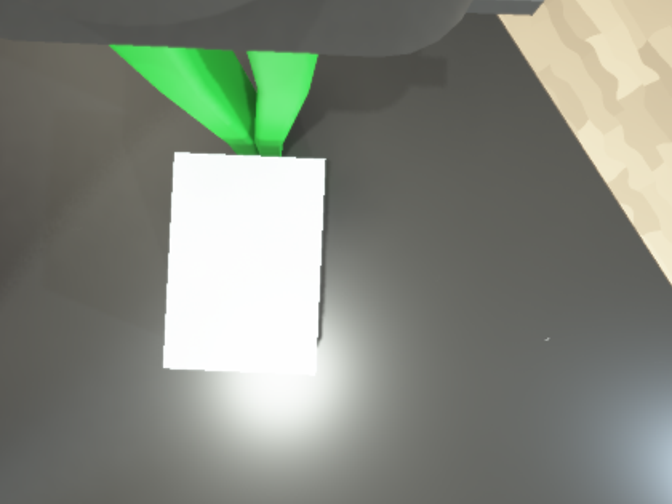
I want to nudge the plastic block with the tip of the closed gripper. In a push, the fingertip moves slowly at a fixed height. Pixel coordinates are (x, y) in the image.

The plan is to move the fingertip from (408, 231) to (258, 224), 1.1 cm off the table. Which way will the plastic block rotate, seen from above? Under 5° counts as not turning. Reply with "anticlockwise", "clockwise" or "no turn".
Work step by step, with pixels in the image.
In the image, it goes mostly left.
The center of mass is at (252, 266). Projected to the push's height, it's at (256, 267).
The push's line passes above the center of mass.
Pushing left, above the center of mass, turns it counterclockwise.
Answer: anticlockwise
